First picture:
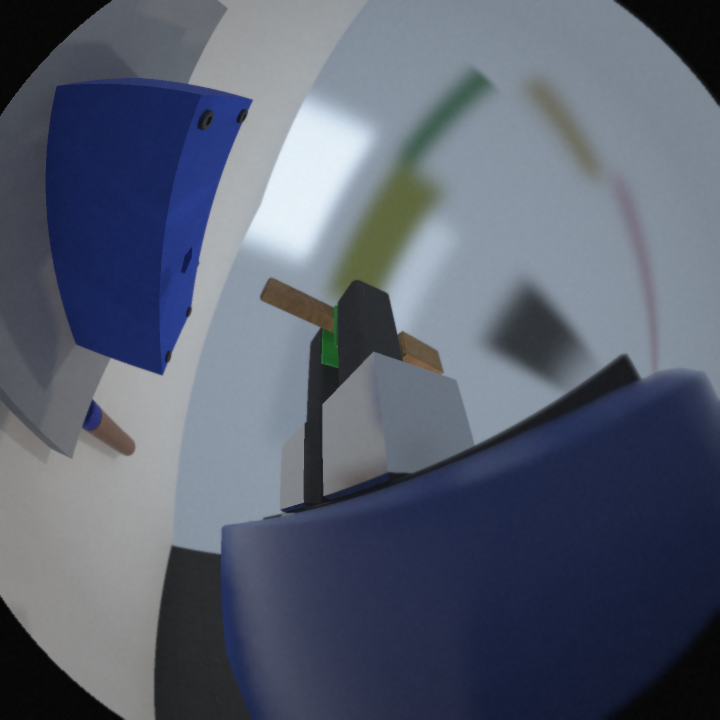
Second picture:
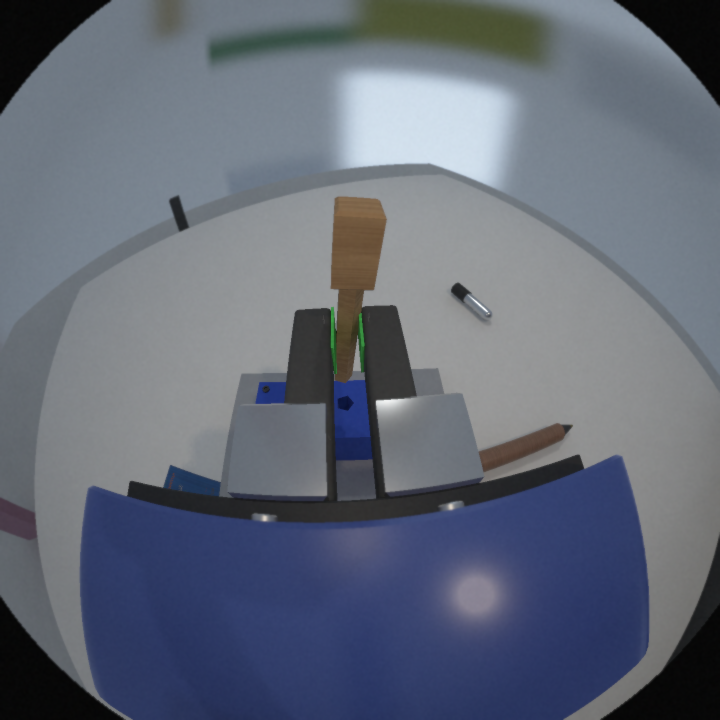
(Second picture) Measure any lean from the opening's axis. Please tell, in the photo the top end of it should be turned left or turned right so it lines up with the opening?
left
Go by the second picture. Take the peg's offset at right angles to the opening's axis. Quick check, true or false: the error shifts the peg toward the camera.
True
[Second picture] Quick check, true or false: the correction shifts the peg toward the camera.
False
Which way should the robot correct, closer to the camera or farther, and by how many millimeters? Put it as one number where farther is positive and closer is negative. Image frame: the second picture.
+1.0 mm
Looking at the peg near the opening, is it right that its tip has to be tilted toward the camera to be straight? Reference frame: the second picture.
Yes
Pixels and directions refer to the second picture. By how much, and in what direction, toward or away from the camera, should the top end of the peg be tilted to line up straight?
2.1° away from the camera
